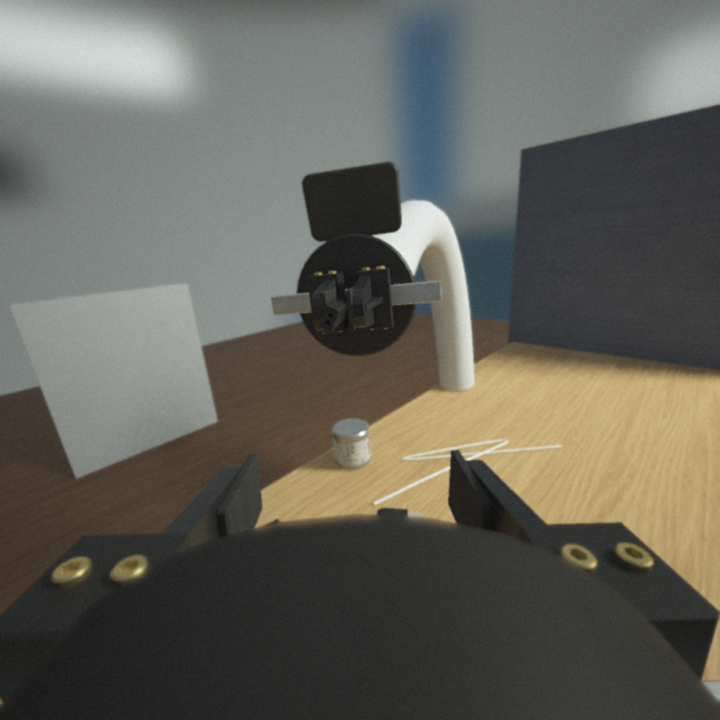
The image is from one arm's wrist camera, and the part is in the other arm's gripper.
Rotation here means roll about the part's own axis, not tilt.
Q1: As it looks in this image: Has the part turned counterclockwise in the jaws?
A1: no
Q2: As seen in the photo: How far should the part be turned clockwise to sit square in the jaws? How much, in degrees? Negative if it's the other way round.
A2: -26
